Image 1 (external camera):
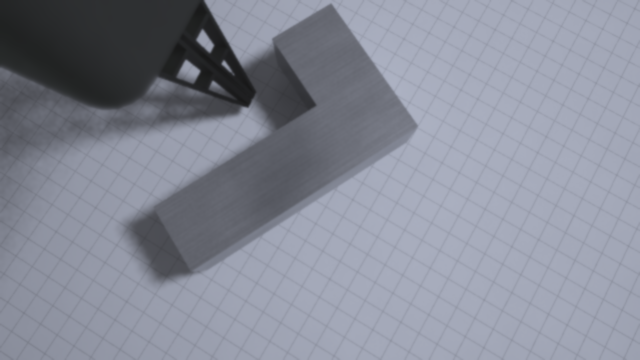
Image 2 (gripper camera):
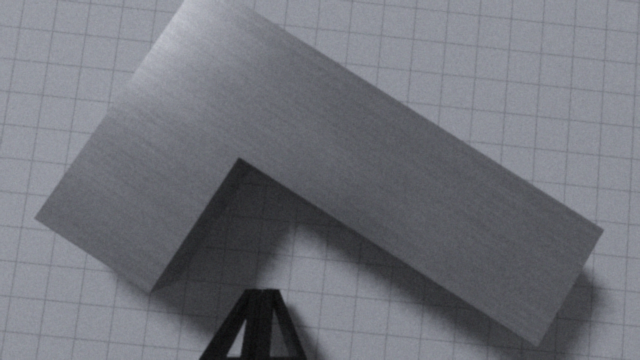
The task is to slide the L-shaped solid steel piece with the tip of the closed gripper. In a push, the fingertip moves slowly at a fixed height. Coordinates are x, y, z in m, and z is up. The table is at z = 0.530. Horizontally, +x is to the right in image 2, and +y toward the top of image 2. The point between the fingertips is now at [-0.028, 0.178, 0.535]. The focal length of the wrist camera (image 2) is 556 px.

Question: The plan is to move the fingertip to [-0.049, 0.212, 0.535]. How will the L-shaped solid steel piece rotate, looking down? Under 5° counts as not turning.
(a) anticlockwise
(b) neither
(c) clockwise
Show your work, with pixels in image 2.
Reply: The push goes from [262, 297] to [173, 153].
In image 2, it goes mostly up.
The center of mass is at [308, 171].
The push's line passes left of the center of mass.
Pushing up, left of the center of mass, turns it clockwise.
Answer: c
